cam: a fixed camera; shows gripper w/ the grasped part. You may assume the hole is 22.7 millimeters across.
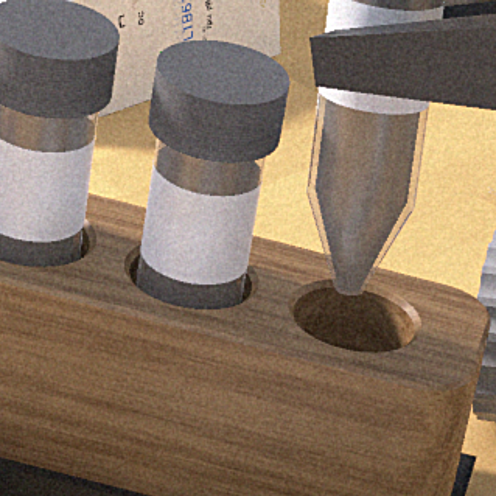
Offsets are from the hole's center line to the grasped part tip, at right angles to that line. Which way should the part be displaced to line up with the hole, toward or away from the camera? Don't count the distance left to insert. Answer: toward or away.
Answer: away
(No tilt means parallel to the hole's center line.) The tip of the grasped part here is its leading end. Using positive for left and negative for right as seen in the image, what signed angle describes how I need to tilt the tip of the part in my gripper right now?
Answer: 3°
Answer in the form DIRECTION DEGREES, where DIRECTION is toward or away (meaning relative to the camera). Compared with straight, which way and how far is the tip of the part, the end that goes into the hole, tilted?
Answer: toward 10
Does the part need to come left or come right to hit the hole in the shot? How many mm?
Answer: Right, 2.0 mm
